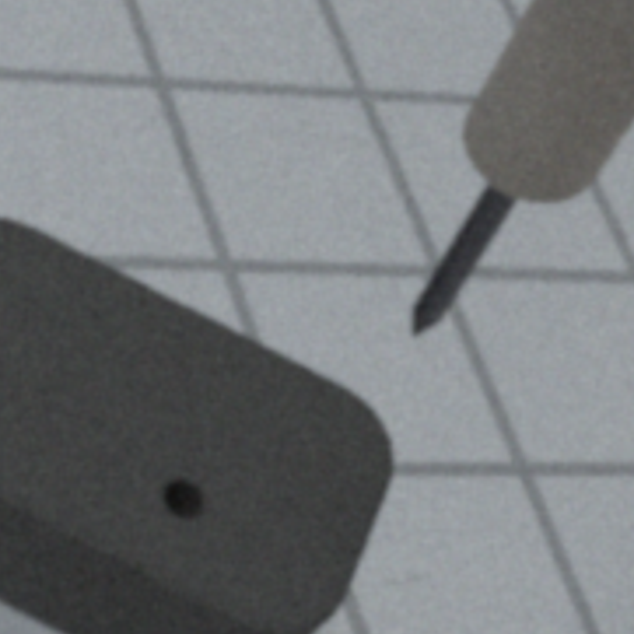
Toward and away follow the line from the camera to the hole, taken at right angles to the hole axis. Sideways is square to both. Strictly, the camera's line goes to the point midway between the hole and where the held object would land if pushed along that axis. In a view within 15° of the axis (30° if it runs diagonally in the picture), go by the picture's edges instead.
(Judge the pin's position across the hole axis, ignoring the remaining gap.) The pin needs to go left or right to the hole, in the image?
Left
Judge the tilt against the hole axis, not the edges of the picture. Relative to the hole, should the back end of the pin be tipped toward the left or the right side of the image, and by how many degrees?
Toward the right side, 6 degrees
